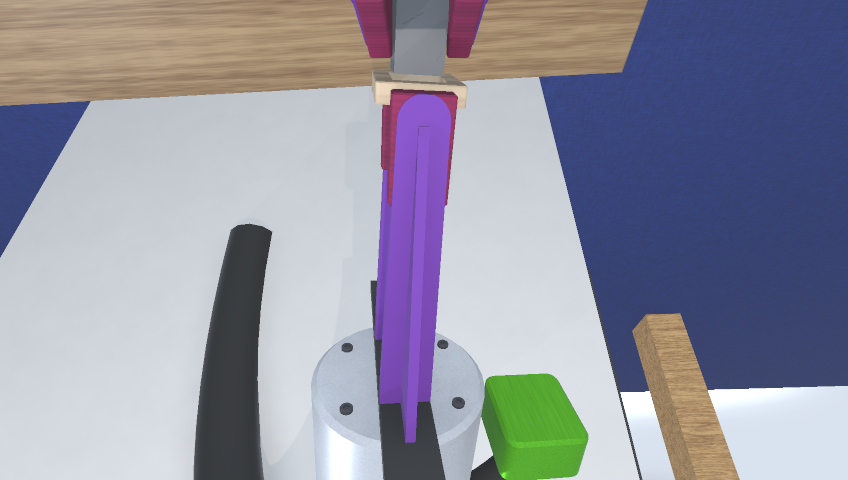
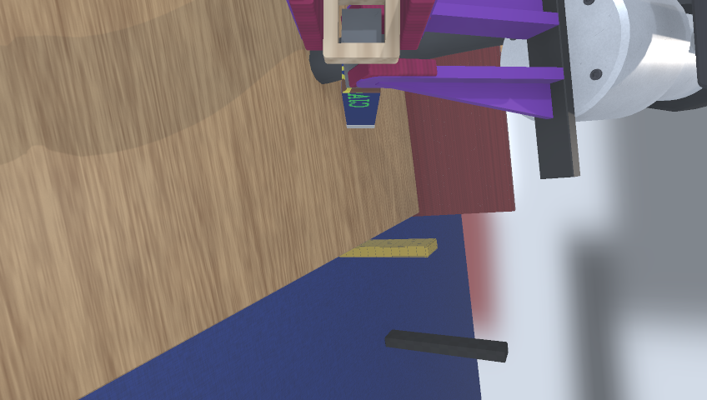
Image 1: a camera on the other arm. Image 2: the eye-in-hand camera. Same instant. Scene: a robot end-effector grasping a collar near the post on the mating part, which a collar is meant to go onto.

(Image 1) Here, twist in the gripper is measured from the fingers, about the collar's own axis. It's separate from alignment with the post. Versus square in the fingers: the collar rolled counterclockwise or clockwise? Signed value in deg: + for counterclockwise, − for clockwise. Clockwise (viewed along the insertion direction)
0
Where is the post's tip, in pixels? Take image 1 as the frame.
(415, 71)
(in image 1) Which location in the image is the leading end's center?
(417, 77)
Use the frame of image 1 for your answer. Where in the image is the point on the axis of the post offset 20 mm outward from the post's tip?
(411, 139)
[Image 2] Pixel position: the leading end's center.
(361, 27)
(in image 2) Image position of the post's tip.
(361, 28)
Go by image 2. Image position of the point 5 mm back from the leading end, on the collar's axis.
(361, 20)
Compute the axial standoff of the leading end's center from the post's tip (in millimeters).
2 mm
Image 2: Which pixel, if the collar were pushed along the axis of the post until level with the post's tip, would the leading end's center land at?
(361, 29)
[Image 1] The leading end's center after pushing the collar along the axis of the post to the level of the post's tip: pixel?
(417, 71)
